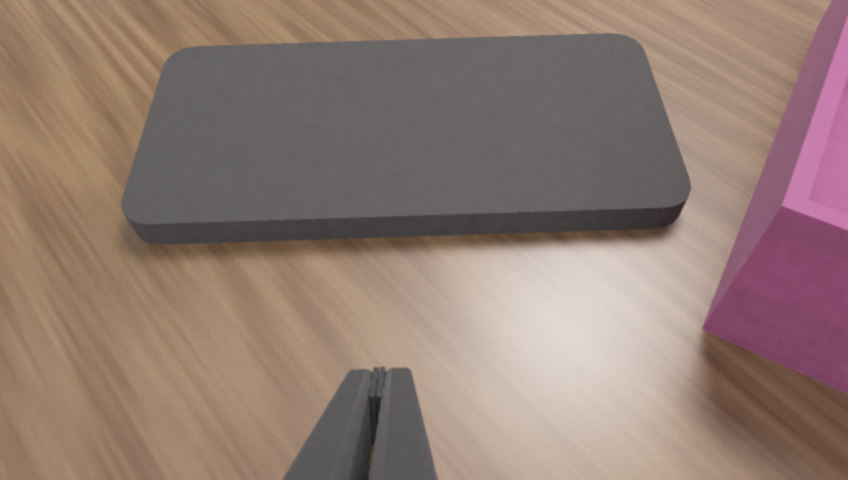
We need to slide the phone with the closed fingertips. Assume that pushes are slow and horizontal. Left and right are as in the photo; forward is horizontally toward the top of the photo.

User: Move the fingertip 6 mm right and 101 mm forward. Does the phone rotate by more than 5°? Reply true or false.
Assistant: false
